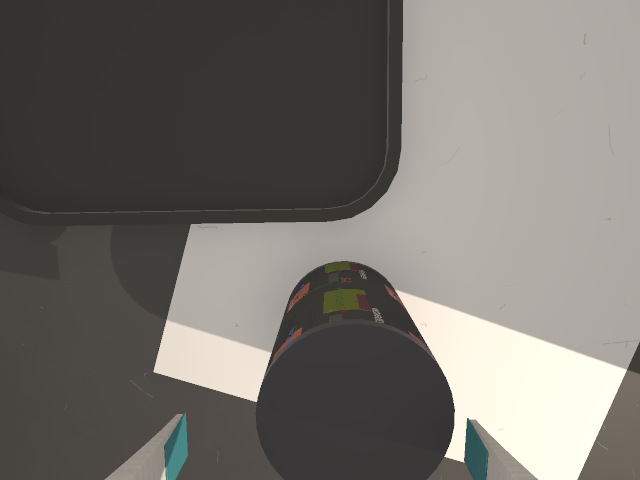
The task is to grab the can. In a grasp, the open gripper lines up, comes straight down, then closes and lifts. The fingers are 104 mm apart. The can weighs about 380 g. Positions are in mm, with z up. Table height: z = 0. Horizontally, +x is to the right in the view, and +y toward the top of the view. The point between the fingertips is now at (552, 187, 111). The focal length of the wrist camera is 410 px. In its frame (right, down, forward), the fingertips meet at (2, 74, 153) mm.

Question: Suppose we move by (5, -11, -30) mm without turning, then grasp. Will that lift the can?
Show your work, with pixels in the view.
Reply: Open fingertips: (221, 414) and (453, 418)
Their height above the table: 81 mm
Way in: clear.
The fingers overlap it by 29 mm from their tips.
Width at the pads: 71 mm
Once gripped, the pads press on it about 10° from head-on.
Weight: about 380 g
Center of mass: (347, 355), 18 mm horizontally from the middle of where it's gripped
The pads can hold that.
Answer: Yes

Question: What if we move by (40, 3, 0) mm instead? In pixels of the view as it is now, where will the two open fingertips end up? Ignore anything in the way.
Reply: (294, 428) and (576, 434)

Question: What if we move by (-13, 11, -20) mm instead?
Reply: (170, 379) and (418, 383)
